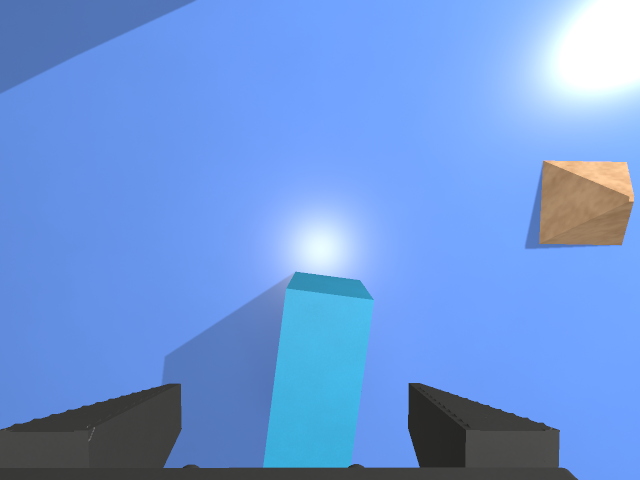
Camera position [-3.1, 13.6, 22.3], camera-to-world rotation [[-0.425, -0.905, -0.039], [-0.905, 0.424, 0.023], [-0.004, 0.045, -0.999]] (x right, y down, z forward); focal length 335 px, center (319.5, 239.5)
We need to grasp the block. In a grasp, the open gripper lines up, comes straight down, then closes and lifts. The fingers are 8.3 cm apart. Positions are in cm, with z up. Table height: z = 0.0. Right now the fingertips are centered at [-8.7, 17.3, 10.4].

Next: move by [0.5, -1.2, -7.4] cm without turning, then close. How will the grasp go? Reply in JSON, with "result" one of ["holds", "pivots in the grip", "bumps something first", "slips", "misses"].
{"result": "holds"}
